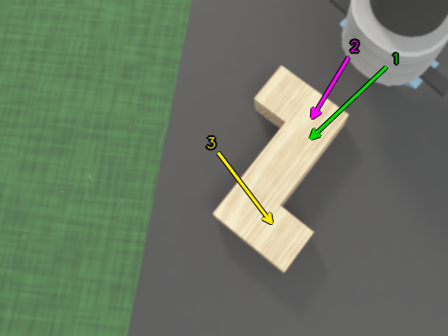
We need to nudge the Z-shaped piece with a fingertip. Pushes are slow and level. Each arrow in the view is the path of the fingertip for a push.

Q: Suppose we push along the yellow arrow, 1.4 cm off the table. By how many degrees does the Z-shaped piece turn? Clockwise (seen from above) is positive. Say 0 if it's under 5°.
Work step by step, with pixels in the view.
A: The push goes from (218, 153) to (271, 222).
In the view, it goes mostly down.
The center of mass is at (282, 166).
The push's line passes left of the center of mass.
Pushing down, left of the center of mass, turns it counterclockwise.
Answer: -37
